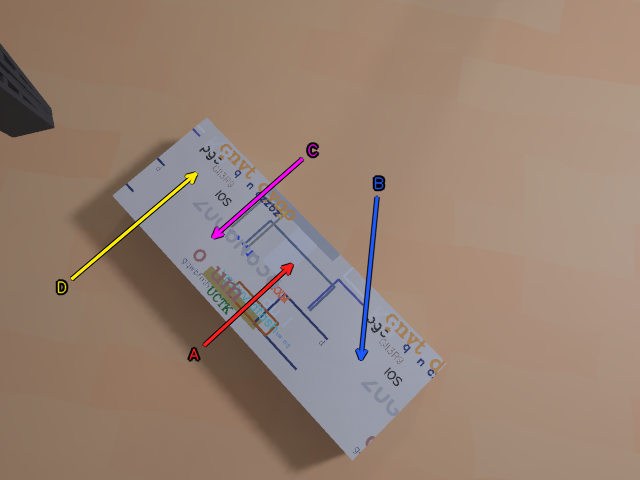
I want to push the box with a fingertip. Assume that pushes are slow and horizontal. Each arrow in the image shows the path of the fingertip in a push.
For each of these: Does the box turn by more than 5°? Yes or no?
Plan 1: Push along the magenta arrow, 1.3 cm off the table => Yes
